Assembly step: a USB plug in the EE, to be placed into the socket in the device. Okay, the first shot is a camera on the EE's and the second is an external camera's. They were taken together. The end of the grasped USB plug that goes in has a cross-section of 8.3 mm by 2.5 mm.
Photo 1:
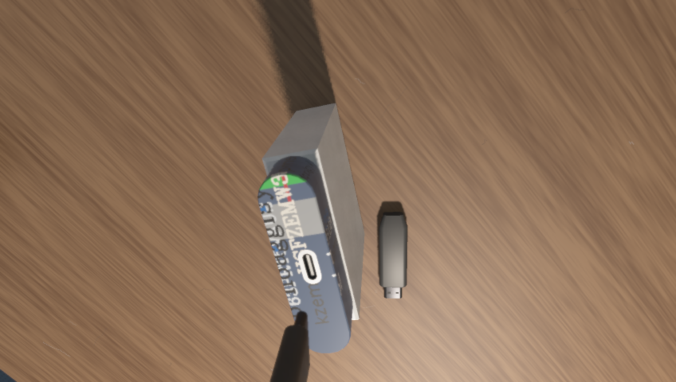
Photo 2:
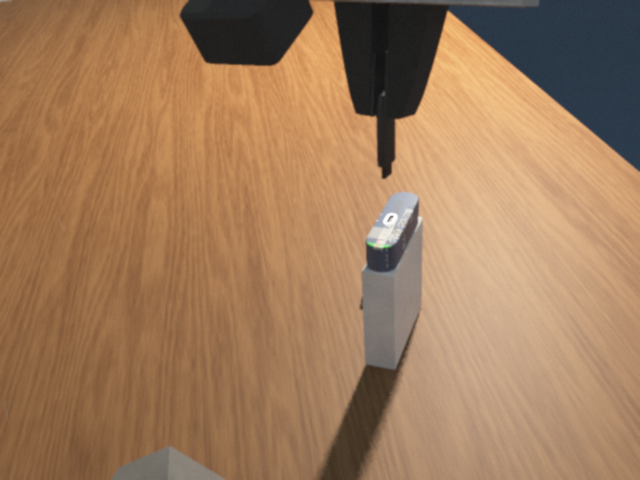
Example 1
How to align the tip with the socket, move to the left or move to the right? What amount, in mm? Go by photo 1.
left, 1.8 mm
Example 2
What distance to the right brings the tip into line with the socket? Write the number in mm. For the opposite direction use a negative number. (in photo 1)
-1.8
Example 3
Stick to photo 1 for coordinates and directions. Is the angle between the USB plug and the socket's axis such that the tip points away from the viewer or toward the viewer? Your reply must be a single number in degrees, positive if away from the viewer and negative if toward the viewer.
0
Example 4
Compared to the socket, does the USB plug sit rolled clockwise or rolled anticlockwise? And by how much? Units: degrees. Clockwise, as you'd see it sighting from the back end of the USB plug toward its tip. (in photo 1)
clockwise, 12 degrees
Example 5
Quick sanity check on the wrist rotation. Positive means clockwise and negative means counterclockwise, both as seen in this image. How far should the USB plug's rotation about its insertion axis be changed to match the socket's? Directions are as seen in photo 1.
-12°
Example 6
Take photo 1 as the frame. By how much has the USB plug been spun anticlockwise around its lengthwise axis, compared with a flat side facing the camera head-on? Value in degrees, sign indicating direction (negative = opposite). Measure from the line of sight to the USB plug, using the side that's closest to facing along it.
13
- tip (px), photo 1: (302, 325)
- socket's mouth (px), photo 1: (309, 266)
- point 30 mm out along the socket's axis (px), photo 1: (290, 343)
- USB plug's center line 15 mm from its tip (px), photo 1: (290, 375)
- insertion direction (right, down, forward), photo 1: [0.09, -0.38, 0.92]
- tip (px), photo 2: (386, 175)
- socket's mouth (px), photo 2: (390, 218)
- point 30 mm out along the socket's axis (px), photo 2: (389, 165)
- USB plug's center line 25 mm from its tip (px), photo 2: (386, 128)
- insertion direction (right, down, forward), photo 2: [0.06, 0.86, 0.51]
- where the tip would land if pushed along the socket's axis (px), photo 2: (387, 218)
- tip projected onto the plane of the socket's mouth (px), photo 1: (316, 267)
